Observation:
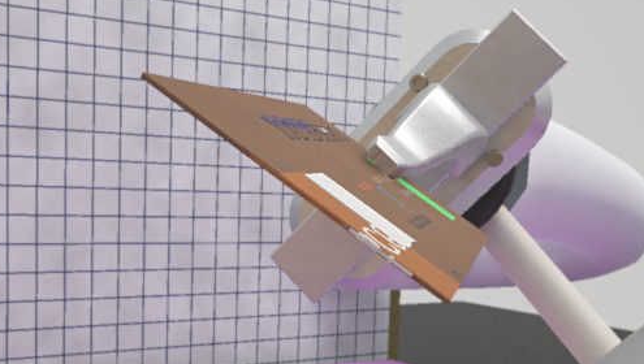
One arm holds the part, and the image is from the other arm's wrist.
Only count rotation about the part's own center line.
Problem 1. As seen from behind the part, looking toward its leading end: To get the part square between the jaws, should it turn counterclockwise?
Yes
